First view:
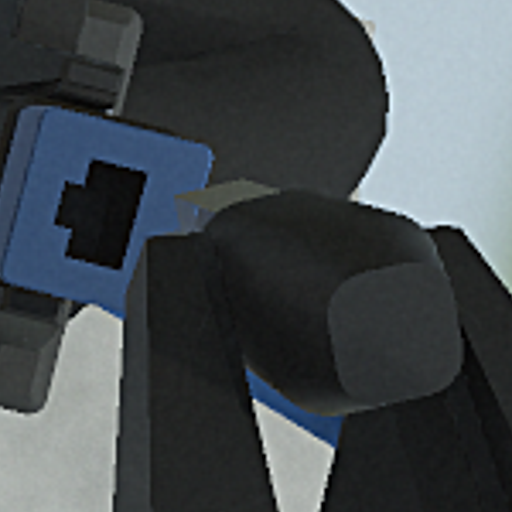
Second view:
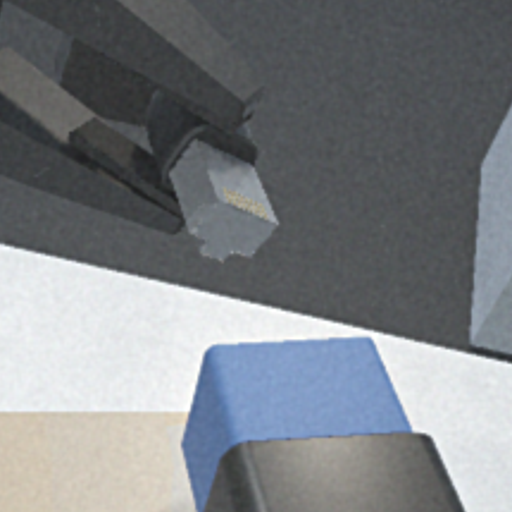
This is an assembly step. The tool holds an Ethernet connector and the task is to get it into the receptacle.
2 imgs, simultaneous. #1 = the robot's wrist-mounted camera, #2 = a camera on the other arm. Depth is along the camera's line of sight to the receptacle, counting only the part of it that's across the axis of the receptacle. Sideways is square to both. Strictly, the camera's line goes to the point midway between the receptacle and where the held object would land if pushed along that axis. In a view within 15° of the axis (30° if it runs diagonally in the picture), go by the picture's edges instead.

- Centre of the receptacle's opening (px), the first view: (106, 214)
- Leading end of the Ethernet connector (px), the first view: (219, 246)
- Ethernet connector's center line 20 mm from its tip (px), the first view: (301, 287)
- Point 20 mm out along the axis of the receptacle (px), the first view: (150, 232)
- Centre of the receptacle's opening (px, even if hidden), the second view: (270, 394)
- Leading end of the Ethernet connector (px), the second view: (235, 230)
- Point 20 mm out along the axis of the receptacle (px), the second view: (237, 291)
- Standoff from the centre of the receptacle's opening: 28.3 mm
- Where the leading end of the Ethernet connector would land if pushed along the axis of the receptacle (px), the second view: (283, 371)
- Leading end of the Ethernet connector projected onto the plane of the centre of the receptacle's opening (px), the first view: (143, 218)
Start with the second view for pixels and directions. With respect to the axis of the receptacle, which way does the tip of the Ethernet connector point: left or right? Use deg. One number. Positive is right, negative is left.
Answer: +2
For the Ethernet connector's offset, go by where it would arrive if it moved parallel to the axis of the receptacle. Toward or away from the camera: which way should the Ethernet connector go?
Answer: Away from the camera
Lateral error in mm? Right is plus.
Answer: 2.4 mm
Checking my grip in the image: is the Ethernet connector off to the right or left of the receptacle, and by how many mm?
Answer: Right, 2.4 mm
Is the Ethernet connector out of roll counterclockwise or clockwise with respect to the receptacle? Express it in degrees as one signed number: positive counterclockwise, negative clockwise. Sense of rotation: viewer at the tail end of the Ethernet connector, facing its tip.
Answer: +28
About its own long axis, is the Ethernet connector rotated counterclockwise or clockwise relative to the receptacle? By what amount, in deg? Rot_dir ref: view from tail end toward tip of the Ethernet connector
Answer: 28° counterclockwise
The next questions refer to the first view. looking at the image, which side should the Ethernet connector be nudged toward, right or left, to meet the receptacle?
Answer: left
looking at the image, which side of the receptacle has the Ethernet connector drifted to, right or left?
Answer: right
